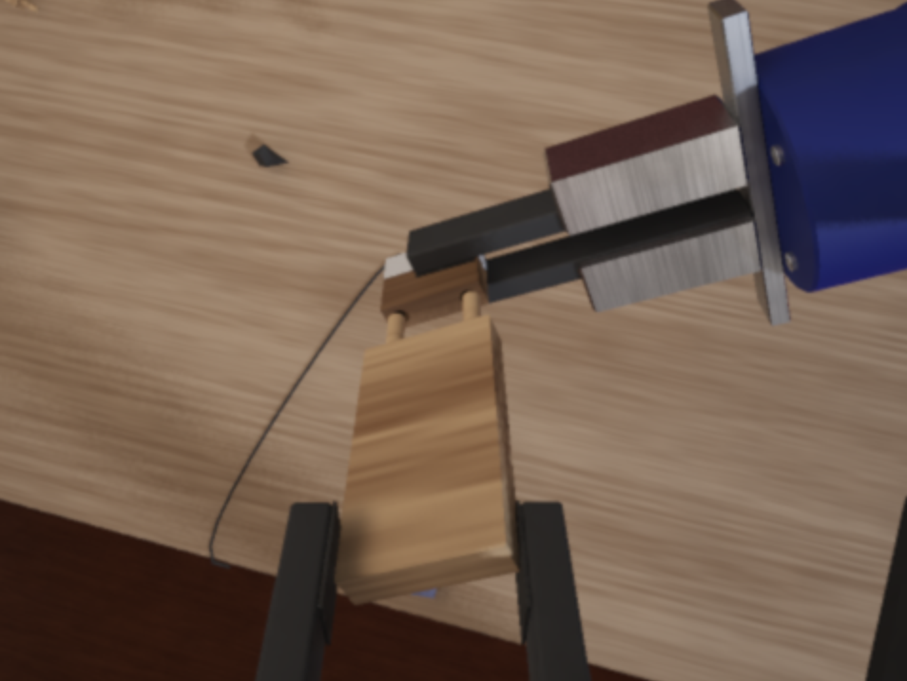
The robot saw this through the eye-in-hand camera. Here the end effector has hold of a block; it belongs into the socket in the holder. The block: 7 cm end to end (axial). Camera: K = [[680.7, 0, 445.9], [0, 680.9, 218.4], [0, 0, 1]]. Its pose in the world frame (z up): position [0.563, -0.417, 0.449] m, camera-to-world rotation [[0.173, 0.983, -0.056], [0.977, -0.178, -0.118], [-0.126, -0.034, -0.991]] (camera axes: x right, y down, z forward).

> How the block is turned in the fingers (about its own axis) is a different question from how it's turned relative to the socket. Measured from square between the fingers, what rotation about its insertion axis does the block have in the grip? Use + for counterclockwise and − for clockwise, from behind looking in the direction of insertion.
21°
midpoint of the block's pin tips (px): x=433, y=307
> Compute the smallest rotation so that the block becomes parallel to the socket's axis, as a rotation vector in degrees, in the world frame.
[0, 0, 0]
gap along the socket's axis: 12.0 mm
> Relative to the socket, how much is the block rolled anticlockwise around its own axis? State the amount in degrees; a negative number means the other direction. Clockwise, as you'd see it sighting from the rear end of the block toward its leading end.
0
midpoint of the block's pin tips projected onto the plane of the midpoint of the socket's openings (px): x=434, y=278
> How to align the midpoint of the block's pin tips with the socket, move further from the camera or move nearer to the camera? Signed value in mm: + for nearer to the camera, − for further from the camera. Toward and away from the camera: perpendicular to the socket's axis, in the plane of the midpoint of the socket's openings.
-10.4
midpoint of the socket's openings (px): x=434, y=307
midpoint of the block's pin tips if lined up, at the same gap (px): x=433, y=337
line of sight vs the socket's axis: 42°
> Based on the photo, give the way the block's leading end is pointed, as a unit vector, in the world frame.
[-0.59, 0.00, -0.80]
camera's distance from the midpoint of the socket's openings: 19.2 cm
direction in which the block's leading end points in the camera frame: [0.00, -0.56, 0.83]
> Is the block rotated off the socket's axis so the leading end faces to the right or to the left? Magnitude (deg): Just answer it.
0°
